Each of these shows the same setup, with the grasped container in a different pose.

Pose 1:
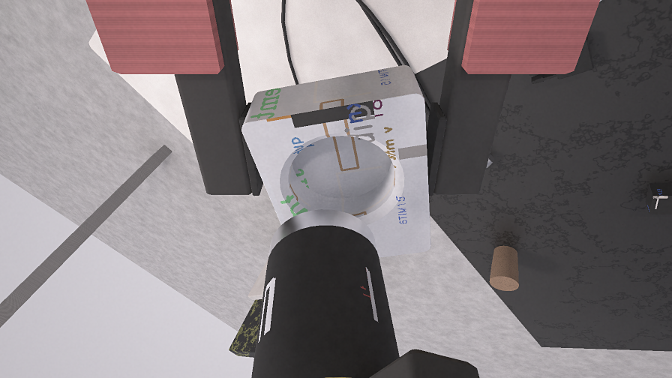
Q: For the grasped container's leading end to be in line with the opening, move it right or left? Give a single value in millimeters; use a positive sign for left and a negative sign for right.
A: -5
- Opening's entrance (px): [342, 186]
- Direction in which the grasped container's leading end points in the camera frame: [-0.07, -0.56, 0.82]

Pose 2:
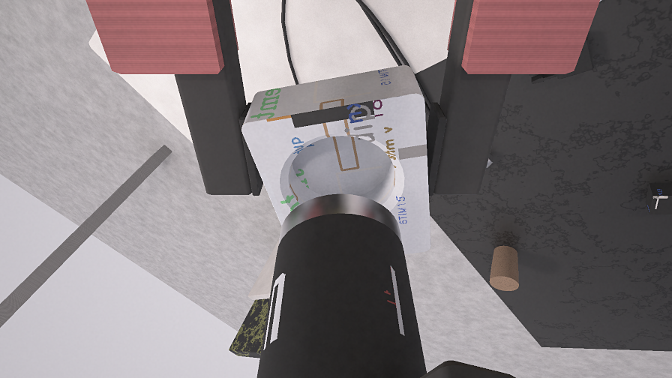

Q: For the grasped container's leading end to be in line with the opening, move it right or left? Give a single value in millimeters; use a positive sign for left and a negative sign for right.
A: -1
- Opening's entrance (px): [342, 186]
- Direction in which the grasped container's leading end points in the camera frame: [-0.02, -0.64, 0.77]

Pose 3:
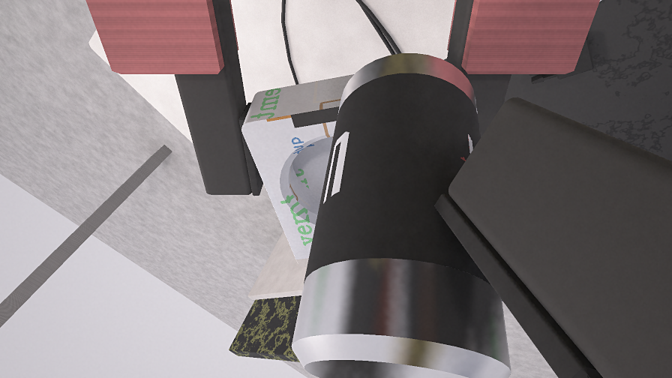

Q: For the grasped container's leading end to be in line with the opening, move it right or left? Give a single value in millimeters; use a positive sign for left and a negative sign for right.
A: +17
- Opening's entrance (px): [342, 186]
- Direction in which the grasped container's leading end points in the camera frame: [0.13, -0.80, 0.59]

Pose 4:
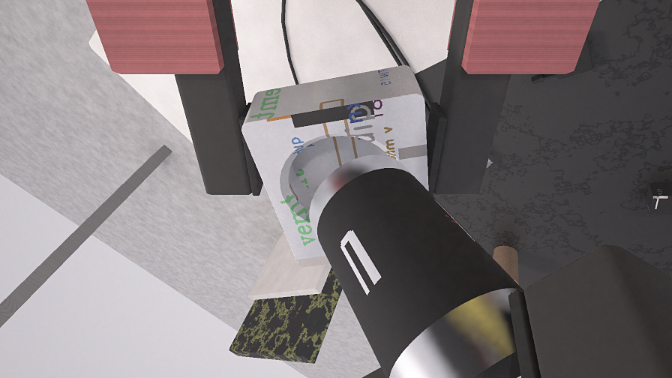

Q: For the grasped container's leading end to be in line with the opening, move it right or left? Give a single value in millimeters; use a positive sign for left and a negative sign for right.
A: +4
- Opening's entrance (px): [342, 186]
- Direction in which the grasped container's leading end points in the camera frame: [-0.39, -0.56, 0.73]

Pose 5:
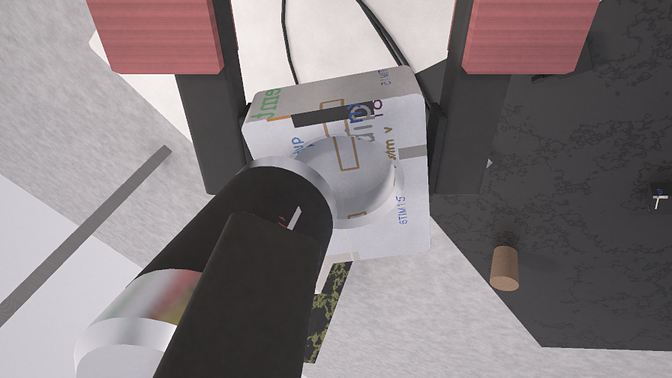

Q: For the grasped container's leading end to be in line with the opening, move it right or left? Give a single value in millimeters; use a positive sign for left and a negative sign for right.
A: -14
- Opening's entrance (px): [342, 186]
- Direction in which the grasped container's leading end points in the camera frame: [0.16, -0.45, 0.88]

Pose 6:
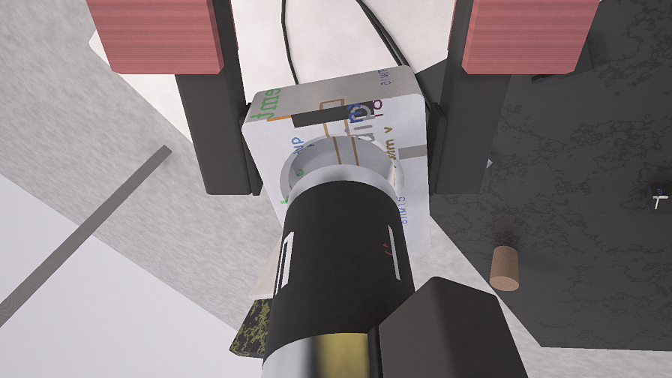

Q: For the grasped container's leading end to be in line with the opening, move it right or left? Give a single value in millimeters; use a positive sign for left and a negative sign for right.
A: 0
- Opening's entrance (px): [342, 186]
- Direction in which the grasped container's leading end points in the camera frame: [-0.01, -0.64, 0.77]

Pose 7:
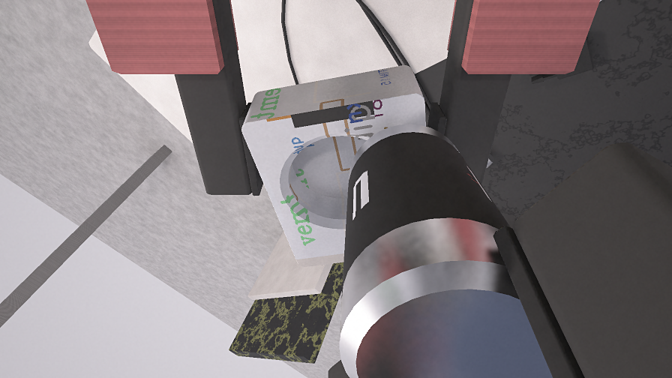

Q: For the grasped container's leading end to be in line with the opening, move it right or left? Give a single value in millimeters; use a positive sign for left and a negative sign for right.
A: +16
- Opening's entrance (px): [342, 186]
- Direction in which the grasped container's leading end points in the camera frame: [0.04, -0.44, 0.90]

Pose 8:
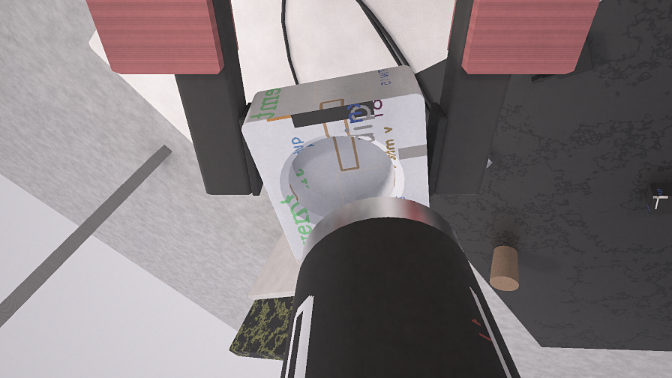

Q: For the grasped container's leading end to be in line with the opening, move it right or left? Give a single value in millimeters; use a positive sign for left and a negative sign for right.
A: +7
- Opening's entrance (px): [342, 186]
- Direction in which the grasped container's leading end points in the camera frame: [0.01, -0.47, 0.88]
